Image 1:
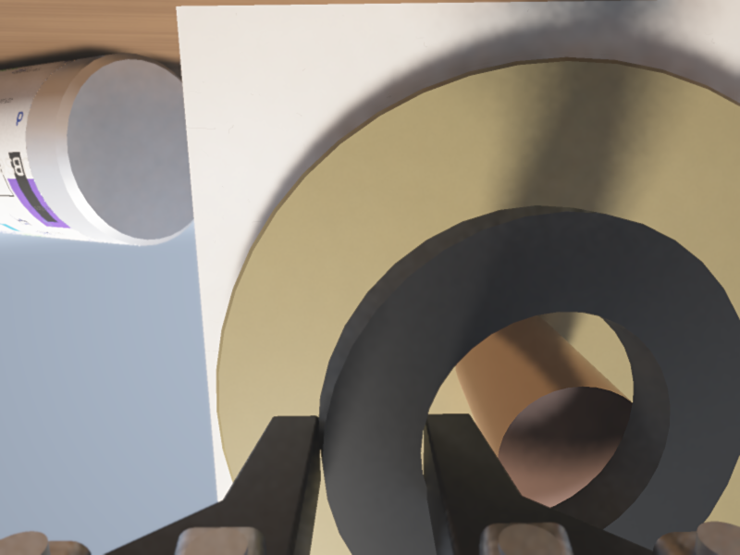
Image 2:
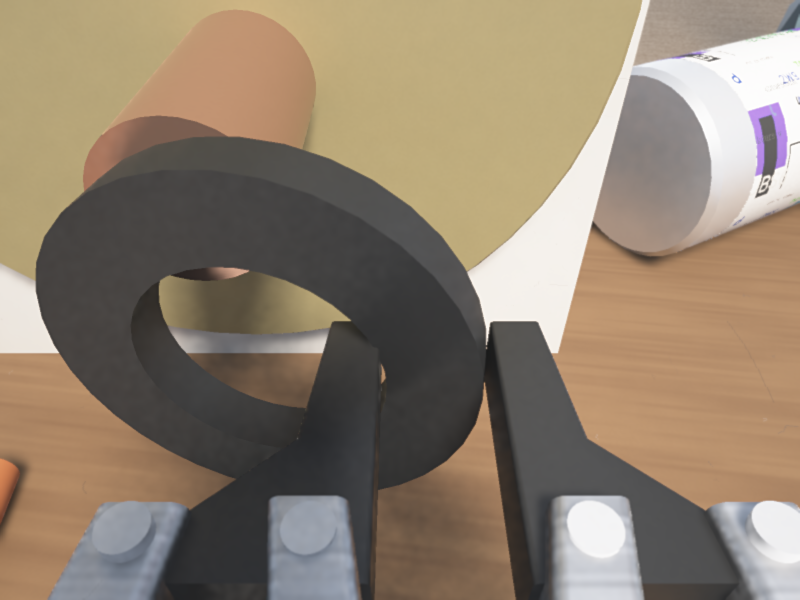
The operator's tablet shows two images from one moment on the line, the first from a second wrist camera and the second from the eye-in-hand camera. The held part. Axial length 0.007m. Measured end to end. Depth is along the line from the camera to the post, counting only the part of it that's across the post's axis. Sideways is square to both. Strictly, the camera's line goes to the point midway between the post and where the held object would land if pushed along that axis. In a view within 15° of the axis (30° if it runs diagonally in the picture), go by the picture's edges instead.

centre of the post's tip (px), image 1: [576, 460]
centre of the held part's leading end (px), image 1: [523, 411]
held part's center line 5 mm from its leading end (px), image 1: [541, 429]
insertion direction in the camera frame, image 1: [0.00, -0.22, 0.98]
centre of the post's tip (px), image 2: [184, 207]
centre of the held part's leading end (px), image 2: [277, 330]
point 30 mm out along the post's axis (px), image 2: [95, 383]
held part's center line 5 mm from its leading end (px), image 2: [264, 357]
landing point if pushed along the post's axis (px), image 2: [287, 284]
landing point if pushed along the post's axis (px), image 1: [506, 382]
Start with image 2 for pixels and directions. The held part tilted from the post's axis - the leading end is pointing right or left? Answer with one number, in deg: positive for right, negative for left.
9
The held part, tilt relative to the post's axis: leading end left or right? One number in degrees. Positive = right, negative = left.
9
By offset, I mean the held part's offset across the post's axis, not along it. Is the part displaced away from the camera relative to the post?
Yes
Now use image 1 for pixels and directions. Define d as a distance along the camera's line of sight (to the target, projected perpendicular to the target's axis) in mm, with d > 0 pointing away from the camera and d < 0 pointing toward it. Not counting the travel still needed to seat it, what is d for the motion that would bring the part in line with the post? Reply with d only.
18
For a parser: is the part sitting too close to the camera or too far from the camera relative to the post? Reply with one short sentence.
It is too close to the camera.
